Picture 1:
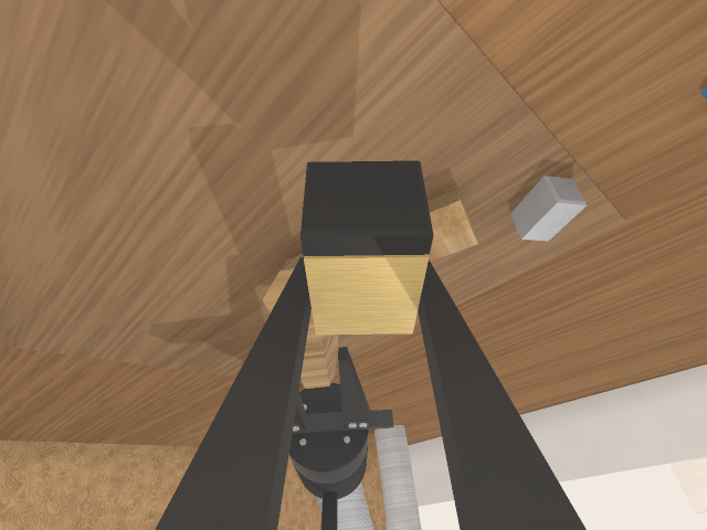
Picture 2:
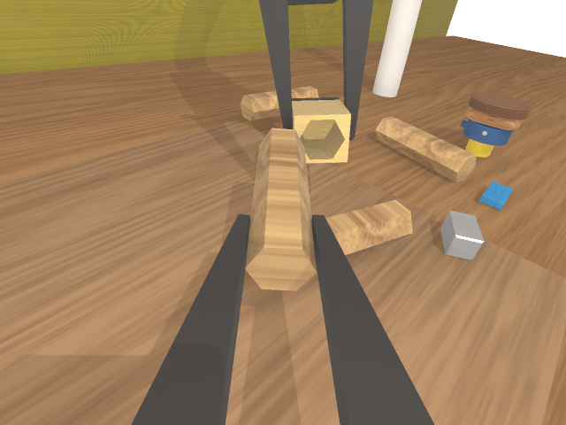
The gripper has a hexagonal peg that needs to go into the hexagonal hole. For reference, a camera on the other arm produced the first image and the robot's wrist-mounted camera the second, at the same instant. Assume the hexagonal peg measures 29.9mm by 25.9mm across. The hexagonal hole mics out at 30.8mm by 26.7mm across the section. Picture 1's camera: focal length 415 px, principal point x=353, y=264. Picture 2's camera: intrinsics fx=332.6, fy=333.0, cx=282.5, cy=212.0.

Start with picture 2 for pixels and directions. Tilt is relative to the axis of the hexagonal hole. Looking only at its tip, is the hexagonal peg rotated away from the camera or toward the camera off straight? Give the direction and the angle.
Toward the camera, 9°
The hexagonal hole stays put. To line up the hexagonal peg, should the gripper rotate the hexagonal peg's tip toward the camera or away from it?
Rotate the tip 9° away from the camera.
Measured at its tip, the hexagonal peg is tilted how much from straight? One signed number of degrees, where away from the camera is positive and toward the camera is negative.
-9°
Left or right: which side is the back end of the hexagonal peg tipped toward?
Left
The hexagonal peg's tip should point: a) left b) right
a
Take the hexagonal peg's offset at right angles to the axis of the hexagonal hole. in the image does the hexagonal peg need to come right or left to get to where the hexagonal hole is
right
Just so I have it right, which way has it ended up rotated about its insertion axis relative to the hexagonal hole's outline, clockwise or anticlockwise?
Clockwise
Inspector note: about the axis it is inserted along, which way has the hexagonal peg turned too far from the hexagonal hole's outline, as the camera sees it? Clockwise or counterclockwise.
clockwise
